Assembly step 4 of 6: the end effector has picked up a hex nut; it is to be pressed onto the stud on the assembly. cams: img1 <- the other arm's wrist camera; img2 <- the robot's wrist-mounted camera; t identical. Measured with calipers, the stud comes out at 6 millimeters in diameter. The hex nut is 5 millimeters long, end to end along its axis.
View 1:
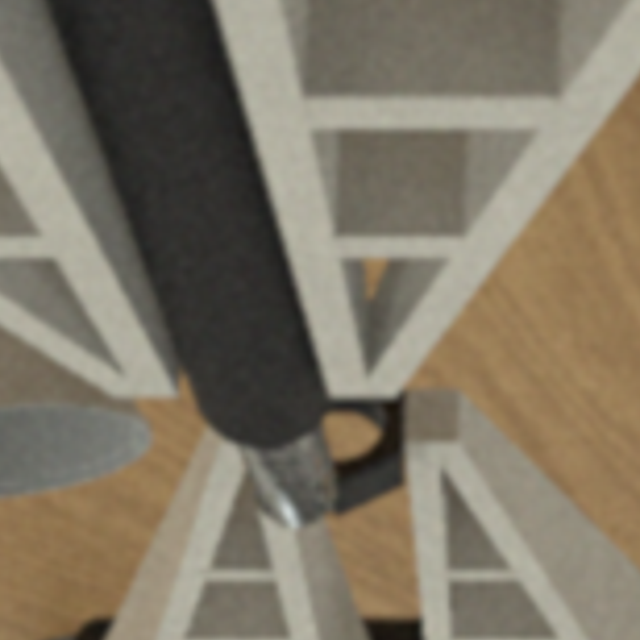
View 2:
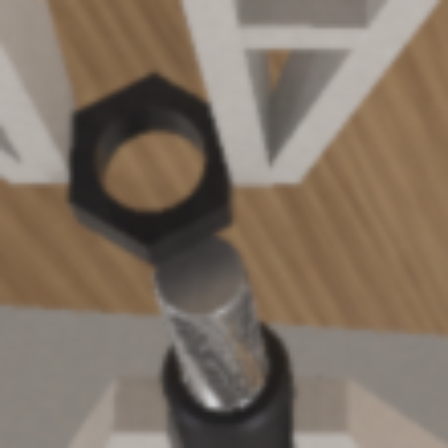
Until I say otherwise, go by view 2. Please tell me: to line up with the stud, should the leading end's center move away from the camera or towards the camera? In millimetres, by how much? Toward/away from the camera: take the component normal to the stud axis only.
6 mm towards
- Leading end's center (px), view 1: (339, 419)
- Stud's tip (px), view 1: (296, 491)
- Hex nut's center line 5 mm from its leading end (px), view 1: (342, 450)
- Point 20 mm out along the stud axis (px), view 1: (320, 575)
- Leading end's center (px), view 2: (157, 182)
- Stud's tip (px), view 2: (199, 274)
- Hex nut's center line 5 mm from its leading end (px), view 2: (150, 158)
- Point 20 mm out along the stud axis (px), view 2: (164, 142)
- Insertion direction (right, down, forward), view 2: [-0.02, 0.38, 0.93]
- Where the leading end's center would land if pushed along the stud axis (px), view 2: (158, 186)
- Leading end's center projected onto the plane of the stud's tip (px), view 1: (338, 415)
